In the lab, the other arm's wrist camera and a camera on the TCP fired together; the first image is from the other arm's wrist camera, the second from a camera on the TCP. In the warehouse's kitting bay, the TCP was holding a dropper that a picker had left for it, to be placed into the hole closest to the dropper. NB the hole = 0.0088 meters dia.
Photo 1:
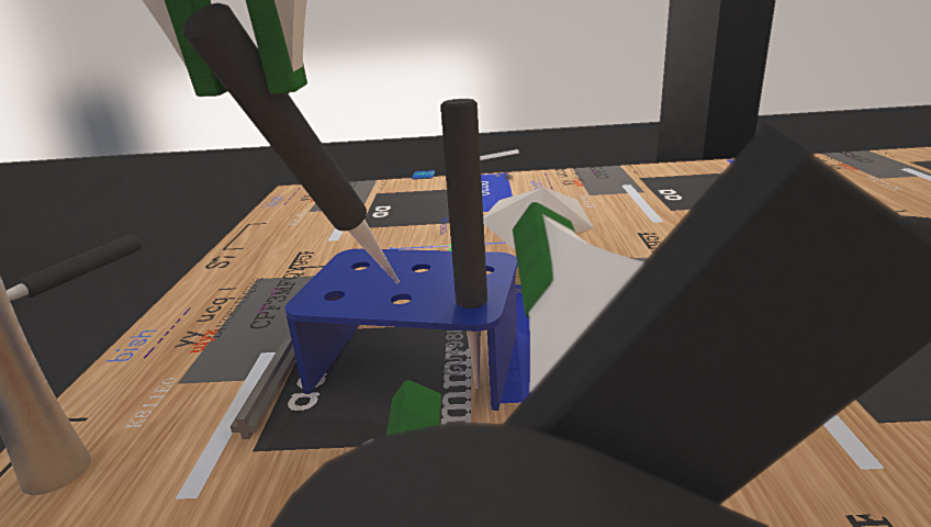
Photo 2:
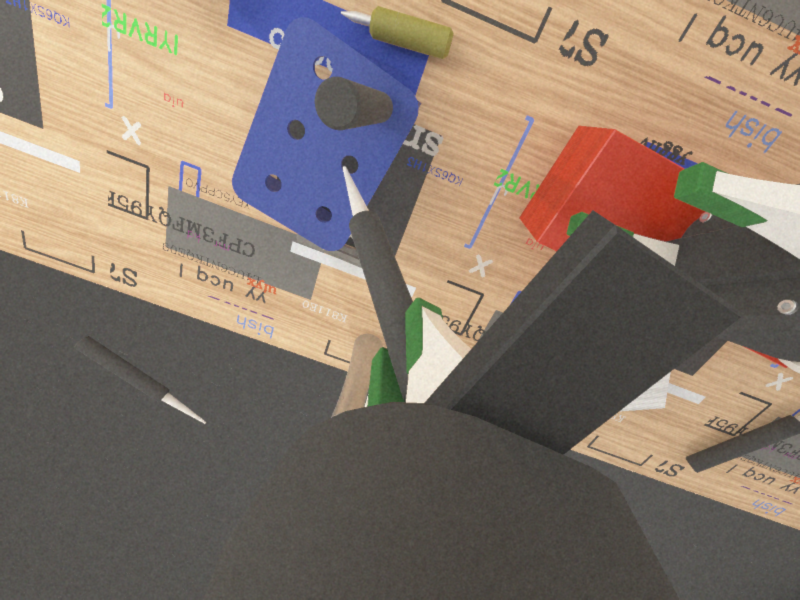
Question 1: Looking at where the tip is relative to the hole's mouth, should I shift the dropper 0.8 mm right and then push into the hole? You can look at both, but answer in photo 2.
No. Tilt the dropper's back end 21 degrees left and 23 degrees up in the image, pivoting on its tip. Then make that move, and slide it straight in.
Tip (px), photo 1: [397, 282]
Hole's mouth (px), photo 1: [401, 298]
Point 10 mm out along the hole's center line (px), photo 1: [398, 276]
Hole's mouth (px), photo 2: [349, 164]
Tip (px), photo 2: [344, 167]
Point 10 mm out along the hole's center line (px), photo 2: [344, 167]
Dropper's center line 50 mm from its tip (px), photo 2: [368, 235]
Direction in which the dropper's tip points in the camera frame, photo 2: [-0.28, -0.75, 0.60]
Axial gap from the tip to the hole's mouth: 7.4 mm
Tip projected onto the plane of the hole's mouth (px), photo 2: [347, 165]
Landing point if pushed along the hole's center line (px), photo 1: [399, 298]
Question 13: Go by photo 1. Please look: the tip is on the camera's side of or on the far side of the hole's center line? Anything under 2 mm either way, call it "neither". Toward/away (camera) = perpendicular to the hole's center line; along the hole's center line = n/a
neither
